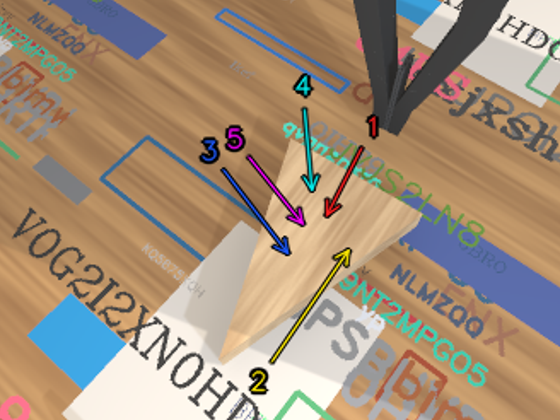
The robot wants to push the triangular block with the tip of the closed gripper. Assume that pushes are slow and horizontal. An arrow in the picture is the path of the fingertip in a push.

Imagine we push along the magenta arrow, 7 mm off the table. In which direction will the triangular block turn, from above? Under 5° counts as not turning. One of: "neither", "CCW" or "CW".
CW
